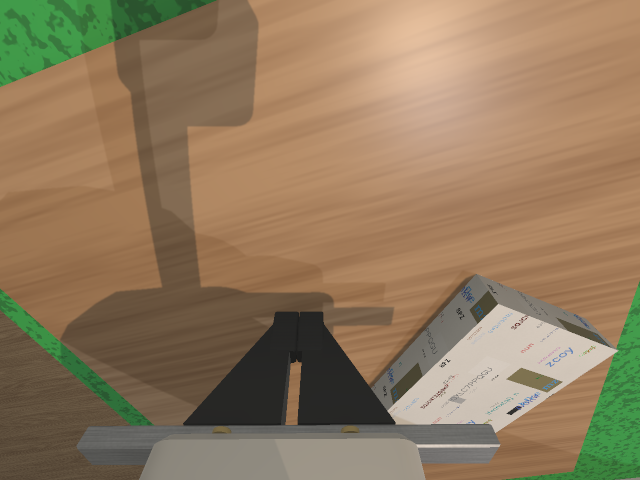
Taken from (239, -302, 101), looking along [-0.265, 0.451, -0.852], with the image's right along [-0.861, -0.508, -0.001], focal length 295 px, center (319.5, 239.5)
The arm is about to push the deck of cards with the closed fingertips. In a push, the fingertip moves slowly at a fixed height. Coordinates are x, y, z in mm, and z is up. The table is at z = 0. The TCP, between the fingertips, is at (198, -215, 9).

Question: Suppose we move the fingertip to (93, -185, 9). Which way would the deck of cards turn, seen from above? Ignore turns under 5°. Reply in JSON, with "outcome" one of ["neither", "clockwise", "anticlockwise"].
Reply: {"outcome": "anticlockwise"}
